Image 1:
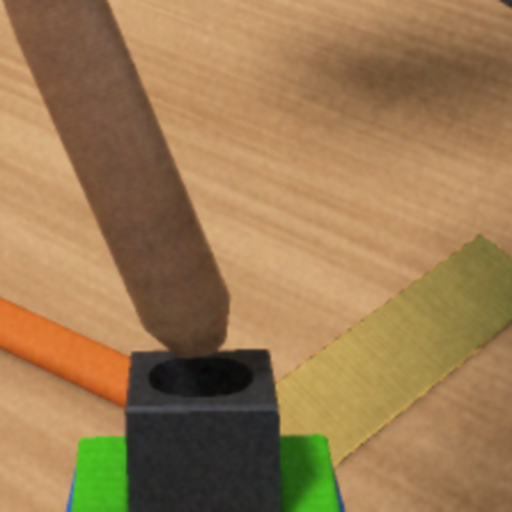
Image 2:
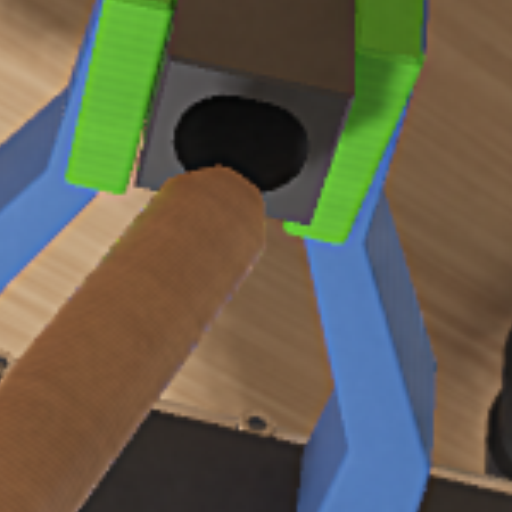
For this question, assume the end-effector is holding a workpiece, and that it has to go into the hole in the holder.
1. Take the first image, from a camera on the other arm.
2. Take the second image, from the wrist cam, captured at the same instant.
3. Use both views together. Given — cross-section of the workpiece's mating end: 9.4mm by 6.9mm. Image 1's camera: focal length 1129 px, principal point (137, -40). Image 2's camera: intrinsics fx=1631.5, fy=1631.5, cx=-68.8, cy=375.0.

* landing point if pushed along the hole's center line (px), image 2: (234, 166)
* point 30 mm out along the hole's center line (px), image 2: (218, 370)
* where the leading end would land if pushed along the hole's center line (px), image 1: (201, 386)
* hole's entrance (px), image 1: (200, 376)
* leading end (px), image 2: (231, 194)
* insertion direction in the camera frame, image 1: [0.03, 0.99, 0.12]
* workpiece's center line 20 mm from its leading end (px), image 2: (117, 342)
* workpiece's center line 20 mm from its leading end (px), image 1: (126, 170)
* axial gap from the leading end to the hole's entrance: 4.5 mm

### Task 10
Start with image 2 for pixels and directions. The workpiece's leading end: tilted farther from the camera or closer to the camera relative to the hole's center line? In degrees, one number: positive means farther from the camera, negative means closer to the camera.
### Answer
-5
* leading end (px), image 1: (200, 343)

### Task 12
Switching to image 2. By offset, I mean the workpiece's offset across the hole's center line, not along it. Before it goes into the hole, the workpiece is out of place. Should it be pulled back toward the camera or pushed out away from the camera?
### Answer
Pulled back

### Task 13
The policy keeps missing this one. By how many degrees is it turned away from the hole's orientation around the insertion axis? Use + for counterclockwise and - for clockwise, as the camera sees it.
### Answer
-16°

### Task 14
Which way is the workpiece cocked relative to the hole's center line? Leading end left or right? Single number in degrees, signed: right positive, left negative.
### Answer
+20

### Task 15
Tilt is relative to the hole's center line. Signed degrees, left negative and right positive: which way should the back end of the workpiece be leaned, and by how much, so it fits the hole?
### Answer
+20°
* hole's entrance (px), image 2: (240, 144)

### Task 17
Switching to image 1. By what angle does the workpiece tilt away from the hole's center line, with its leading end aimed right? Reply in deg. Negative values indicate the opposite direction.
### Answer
+19

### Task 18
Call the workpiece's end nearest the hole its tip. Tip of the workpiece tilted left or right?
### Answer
Right

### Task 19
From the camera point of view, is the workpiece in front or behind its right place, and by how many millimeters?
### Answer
In front, 2.0 mm

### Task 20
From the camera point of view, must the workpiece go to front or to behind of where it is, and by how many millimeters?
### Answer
To behind, 2.0 mm

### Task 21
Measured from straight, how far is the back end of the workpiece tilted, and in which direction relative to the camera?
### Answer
8°, toward the camera
